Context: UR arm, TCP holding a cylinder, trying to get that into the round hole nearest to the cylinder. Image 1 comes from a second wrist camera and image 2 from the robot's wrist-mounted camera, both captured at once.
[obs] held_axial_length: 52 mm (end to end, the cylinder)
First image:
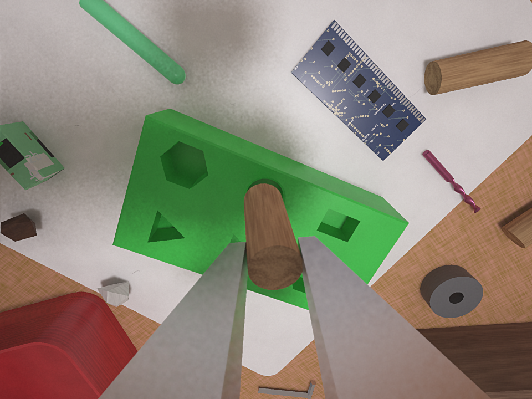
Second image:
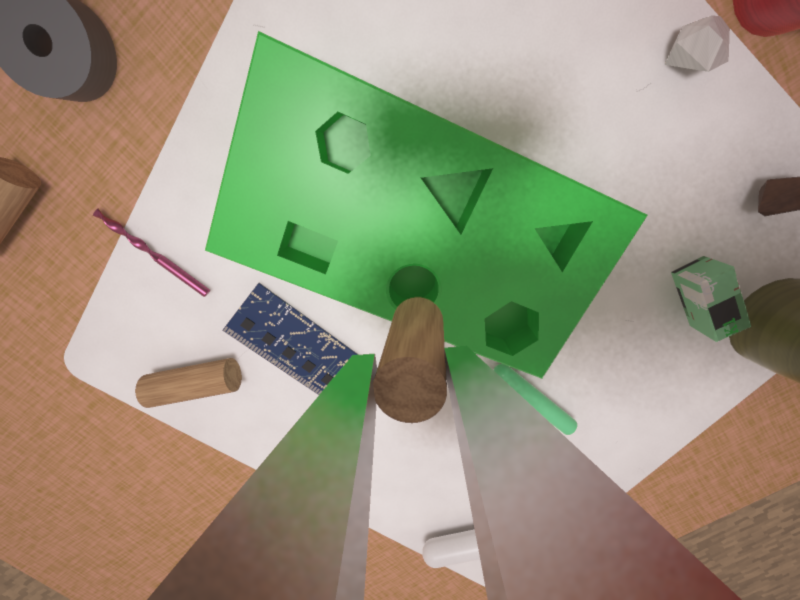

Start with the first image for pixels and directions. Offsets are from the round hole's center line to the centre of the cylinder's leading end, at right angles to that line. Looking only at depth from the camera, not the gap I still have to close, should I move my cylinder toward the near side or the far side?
Toward the far side.

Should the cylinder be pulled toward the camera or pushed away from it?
pushed

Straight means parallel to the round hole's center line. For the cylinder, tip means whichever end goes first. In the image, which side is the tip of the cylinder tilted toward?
Left

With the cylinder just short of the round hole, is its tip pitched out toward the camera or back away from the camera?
Out toward the camera

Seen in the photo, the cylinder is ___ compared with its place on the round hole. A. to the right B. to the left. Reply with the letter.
B
